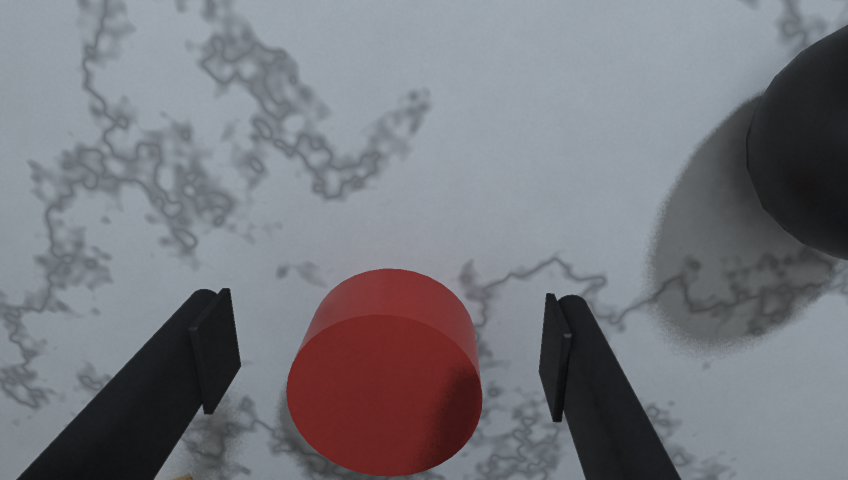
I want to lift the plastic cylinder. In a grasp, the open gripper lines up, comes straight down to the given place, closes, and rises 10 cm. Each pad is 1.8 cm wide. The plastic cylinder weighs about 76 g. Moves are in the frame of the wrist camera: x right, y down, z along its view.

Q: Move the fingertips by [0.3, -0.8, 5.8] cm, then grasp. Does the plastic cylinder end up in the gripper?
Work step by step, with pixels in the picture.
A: Open fingertips: [310, 271] and [509, 274]
Their height above the table: 1.1 cm
Way in: clear.
The fingers overlap it by 2.0 cm from their tips.
They only catch its edge, so the first finger pushes it aside.
Answer: No.
